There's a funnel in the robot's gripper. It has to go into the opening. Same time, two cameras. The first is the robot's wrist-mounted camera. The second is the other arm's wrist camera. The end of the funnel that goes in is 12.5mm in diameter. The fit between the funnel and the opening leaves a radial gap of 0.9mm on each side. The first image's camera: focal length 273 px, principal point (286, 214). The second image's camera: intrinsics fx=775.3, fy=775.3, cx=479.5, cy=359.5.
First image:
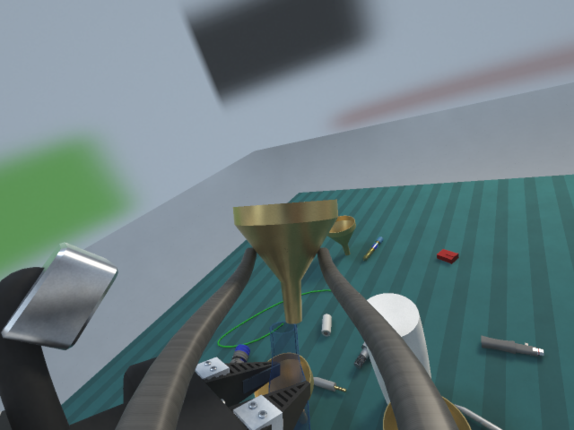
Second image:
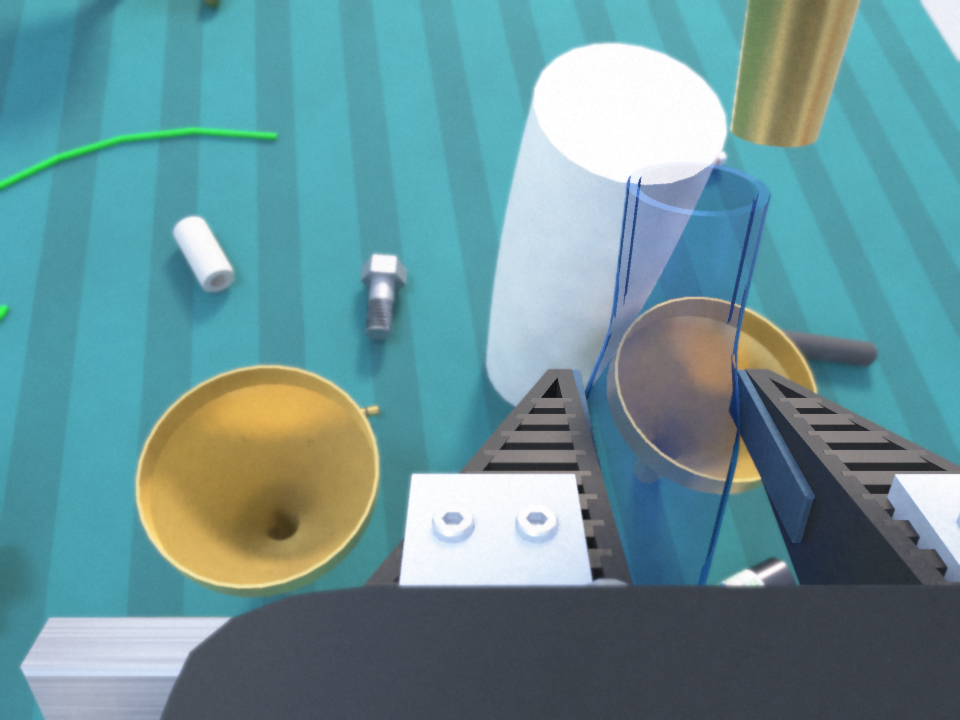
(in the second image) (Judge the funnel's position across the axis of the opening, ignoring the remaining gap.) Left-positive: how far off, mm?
-7.5 mm
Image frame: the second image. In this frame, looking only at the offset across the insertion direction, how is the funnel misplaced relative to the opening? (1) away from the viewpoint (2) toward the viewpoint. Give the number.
1
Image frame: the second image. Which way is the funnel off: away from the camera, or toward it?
away
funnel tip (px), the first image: (293, 320)
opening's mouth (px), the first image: (283, 327)
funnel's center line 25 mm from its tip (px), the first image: (290, 279)
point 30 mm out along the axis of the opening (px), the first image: (279, 279)
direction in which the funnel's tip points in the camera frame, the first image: [0.07, 1.00, 0.04]
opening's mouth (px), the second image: (697, 186)
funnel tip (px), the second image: (773, 132)
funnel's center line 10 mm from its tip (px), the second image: (792, 44)
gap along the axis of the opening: 0.62 cm
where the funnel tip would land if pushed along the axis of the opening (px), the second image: (762, 181)
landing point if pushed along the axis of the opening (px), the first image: (294, 330)
